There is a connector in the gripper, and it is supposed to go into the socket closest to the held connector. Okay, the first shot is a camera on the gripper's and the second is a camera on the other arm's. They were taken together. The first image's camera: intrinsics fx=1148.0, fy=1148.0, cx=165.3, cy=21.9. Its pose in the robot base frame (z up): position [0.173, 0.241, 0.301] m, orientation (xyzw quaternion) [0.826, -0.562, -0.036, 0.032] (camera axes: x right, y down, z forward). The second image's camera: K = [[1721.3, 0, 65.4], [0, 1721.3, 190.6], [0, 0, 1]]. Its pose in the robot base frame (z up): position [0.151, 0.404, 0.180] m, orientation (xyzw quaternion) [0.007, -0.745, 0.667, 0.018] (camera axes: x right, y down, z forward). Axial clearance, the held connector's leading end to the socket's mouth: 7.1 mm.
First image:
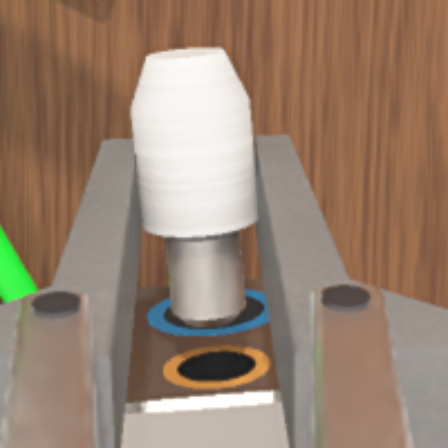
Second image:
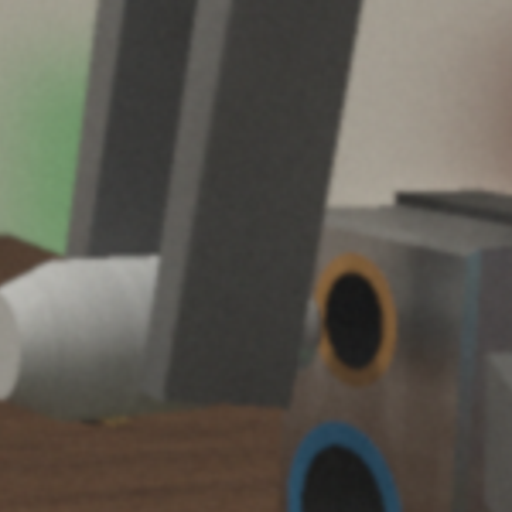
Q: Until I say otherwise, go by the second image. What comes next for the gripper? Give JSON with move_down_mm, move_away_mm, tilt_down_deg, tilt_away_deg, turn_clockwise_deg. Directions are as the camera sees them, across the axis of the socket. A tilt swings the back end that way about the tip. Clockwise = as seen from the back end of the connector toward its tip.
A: {"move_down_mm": -0.1, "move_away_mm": 0.3, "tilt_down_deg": 0, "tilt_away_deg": 0, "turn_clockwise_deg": 0}

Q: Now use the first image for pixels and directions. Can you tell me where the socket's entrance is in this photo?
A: [216, 366]

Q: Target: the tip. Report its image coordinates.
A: [209, 317]

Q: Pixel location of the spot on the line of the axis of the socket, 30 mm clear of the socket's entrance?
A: [196, 156]

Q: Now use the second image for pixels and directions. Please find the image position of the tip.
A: [303, 324]

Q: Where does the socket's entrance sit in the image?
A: [353, 320]

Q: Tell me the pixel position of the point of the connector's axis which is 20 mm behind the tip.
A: [146, 335]

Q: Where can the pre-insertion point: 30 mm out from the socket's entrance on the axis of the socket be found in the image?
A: [120, 336]

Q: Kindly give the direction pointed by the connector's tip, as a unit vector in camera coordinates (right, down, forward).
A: [0.88, -0.02, 0.47]

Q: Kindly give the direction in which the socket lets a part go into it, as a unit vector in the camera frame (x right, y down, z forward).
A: [0.88, -0.02, 0.47]

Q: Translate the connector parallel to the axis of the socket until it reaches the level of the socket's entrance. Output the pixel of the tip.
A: [355, 321]

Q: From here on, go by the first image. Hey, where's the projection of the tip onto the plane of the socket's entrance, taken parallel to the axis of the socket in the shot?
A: [214, 366]
